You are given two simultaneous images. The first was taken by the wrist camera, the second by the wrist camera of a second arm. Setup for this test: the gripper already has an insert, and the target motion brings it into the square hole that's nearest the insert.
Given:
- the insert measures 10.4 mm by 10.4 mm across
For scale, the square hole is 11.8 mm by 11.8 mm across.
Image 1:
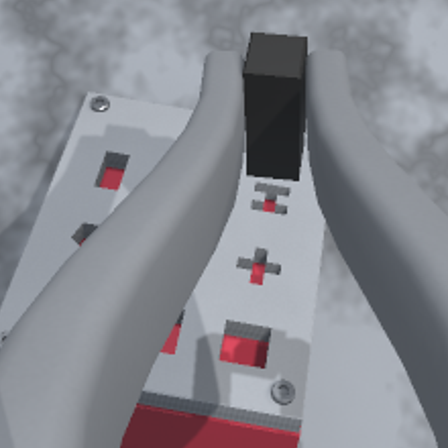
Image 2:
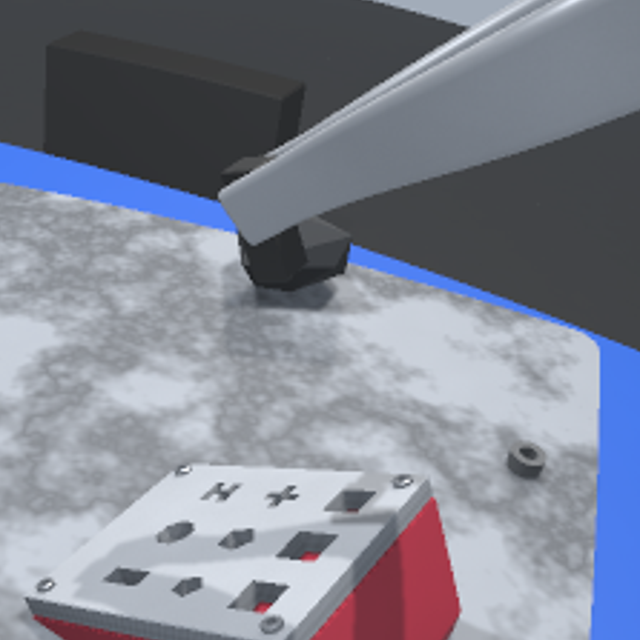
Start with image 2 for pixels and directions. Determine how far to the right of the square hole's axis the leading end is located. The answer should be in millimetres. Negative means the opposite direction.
0.0
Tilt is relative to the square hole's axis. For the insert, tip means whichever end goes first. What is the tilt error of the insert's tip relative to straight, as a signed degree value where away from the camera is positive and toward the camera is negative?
+8°
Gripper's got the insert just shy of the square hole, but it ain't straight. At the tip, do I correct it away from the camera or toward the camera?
Toward
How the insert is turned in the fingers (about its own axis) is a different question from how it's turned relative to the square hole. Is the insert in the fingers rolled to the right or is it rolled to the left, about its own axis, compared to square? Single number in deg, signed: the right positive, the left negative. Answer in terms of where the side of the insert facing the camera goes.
-8
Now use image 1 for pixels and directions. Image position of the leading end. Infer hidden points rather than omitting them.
(276, 159)
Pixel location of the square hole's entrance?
(245, 343)
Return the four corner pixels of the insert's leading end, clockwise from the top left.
(256, 139), (302, 144), (296, 180), (249, 175)
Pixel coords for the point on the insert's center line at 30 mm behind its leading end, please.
(275, 55)
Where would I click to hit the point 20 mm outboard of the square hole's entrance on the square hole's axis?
(253, 298)
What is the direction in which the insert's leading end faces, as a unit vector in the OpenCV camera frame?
[0.01, 0.68, 0.73]
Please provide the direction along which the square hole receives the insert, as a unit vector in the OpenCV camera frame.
[-0.10, 0.73, 0.68]
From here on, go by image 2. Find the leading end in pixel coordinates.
(281, 272)
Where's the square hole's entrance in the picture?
(349, 501)
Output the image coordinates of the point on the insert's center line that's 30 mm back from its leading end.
(248, 166)
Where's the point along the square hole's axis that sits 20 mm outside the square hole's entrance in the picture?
(331, 439)
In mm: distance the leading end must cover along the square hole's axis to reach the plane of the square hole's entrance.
69.3 mm
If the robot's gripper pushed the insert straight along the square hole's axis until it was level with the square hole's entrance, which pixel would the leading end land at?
(349, 501)
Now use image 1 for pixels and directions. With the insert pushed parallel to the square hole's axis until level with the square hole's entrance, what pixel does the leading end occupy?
(245, 343)
